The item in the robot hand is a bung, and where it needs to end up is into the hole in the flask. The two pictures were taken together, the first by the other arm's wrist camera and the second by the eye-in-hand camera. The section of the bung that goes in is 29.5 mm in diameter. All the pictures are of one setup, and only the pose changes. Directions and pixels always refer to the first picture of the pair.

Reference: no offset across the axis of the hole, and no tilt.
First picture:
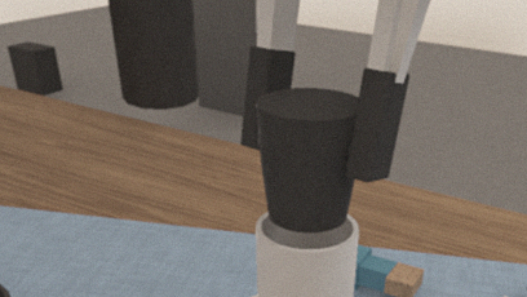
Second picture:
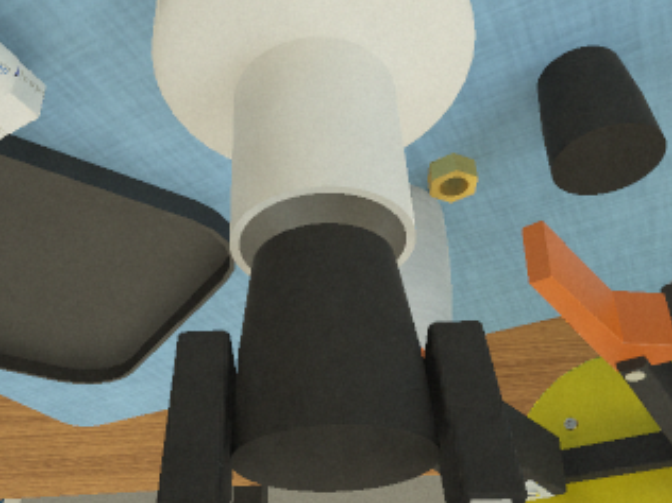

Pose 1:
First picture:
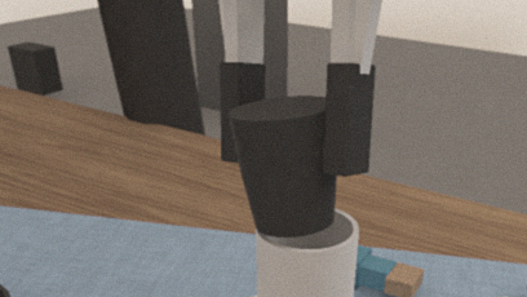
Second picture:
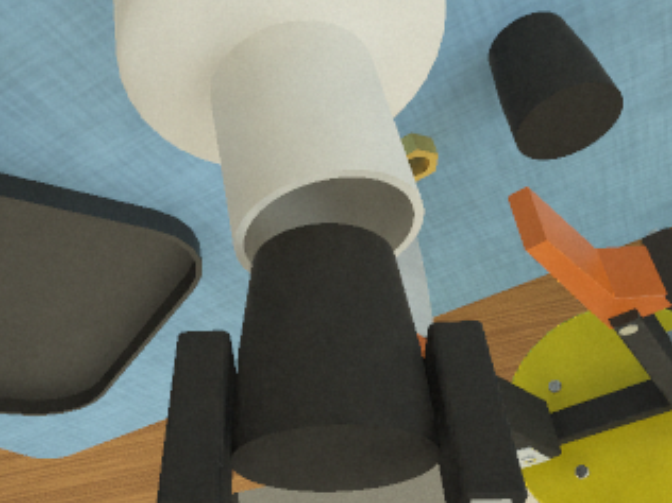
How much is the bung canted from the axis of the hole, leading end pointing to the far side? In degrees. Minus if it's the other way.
-5
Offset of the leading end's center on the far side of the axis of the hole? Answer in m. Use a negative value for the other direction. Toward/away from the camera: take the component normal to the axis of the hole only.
-0.003
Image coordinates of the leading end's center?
(294,221)
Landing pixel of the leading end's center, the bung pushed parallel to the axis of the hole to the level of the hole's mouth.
(294,230)

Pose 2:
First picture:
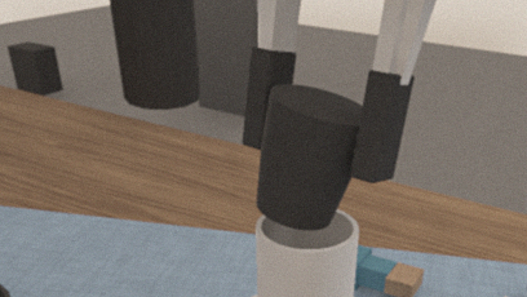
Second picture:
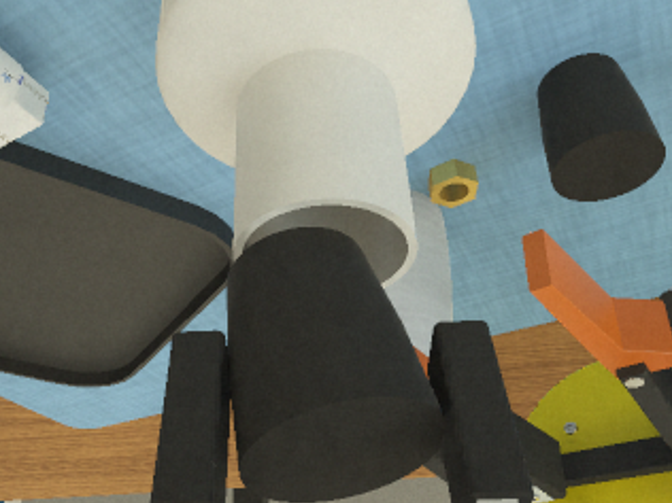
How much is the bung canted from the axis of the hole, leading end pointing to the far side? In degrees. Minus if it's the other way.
0
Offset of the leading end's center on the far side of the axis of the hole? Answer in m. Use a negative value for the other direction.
0.003
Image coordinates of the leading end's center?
(294,210)
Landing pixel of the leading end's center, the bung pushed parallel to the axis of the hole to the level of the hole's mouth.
(294,221)
